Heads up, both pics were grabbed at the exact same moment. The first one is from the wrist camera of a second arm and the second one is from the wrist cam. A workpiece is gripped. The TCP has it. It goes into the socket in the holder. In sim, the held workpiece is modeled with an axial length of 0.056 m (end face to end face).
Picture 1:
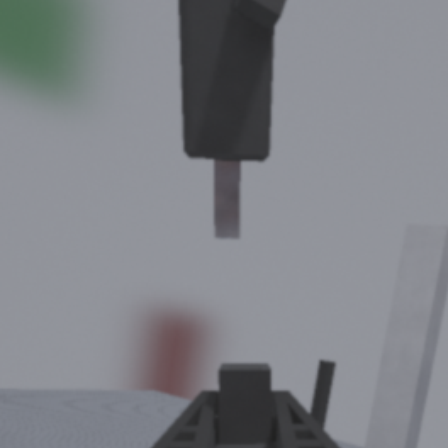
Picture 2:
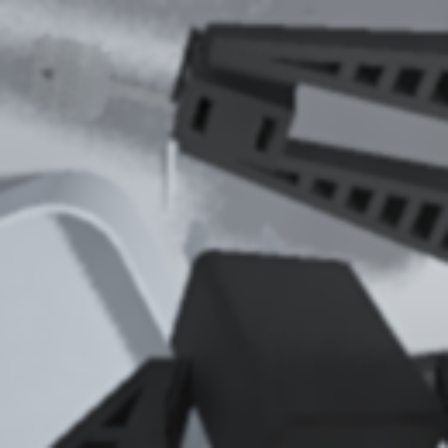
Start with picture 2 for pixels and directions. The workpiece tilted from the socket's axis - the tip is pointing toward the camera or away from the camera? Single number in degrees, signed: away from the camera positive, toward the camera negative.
-3

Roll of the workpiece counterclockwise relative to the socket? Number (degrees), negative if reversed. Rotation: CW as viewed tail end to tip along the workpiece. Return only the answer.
1

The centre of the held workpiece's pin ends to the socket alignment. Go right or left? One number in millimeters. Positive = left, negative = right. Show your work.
Tip at (226, 237), socket at (232, 126)
Gap along the axis ≈ 34.8 mm
Pushed straight in, it lands at (234, 148)
Its miss has a component of 3.1 px right
Scale that way ≈ 5.2 px/mm
Offset = 3.1 / 5.2 = 0.6 mm
Answer: 0.6

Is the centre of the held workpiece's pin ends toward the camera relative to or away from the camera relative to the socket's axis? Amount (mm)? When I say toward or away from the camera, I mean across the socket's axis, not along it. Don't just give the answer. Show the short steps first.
Picture 2: tip at (226, 237), socket at (232, 126)
Picture 1: tip at (227, 234), socket at (245, 366)
Let g be the gap along the axis, d the offset away from picture 2's camera, and s the offset to the right in picture 2
s ≈ 0.6 mm
In picture 2 it looks 18.4 mm out along the axis: 0.41 g + 0.91 d = 18.4
In picture 1 it looks 34.5 mm out along the axis: 1.0 g - 0.02 d - 0.09 s = 34.5
Solving: g = 34.6 mm, d = 4.6 mm
Answer: 4.6 mm away

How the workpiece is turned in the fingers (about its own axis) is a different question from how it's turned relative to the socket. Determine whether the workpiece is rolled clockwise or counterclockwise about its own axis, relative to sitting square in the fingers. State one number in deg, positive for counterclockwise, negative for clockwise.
-19
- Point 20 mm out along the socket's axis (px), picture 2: (228, 172)
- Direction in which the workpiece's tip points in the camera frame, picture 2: [-0.39, -0.62, 0.68]
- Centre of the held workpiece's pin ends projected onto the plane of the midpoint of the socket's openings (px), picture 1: (229, 366)
